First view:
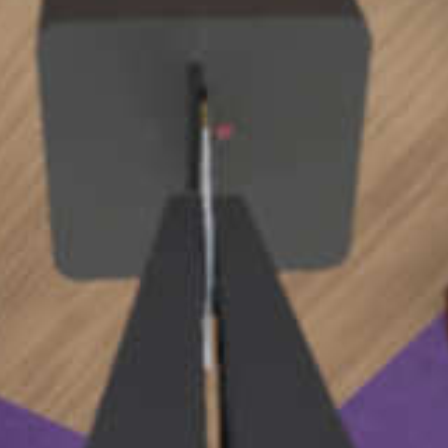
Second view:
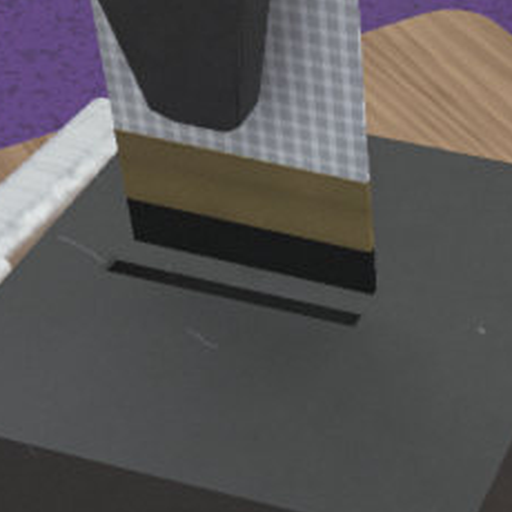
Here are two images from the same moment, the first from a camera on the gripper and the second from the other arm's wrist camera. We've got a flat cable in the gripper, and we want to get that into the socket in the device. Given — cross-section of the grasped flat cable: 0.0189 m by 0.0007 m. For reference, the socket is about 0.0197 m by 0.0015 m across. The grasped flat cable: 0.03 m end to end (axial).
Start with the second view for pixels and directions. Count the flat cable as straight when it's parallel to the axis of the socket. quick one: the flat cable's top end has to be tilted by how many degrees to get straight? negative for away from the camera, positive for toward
-3°
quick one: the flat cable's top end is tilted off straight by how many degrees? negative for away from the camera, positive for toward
+3°
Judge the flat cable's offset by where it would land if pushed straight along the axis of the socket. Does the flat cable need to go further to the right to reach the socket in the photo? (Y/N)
N
